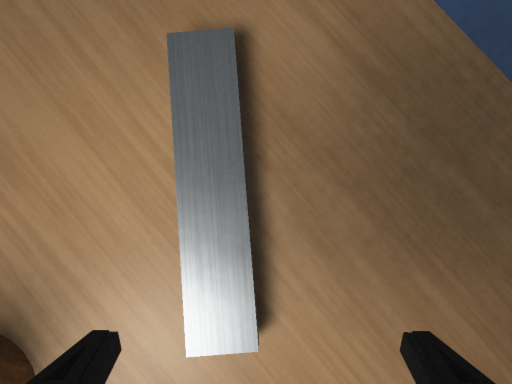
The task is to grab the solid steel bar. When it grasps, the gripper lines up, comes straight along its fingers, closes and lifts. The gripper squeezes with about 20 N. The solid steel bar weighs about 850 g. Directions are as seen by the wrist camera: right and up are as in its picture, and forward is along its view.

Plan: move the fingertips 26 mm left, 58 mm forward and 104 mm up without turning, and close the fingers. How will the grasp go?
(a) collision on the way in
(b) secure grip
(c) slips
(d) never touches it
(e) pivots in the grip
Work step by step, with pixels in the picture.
Open fingertips: [118, 44] and [282, 43]
Their height above the table: 38 mm
Way in: clear.
Between the pads: nothing. They close 19 mm short of it.
Answer: d
